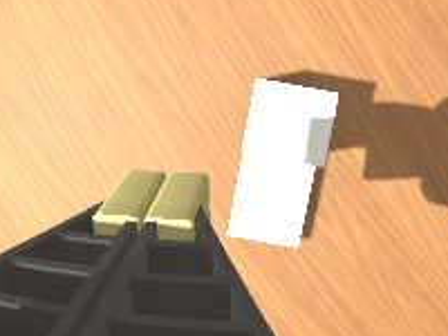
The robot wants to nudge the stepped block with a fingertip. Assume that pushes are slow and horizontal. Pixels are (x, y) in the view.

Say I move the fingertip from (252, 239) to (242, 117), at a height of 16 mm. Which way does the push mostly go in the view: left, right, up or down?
up

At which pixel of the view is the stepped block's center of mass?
(282, 144)

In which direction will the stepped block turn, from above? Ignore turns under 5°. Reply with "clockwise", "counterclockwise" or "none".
clockwise
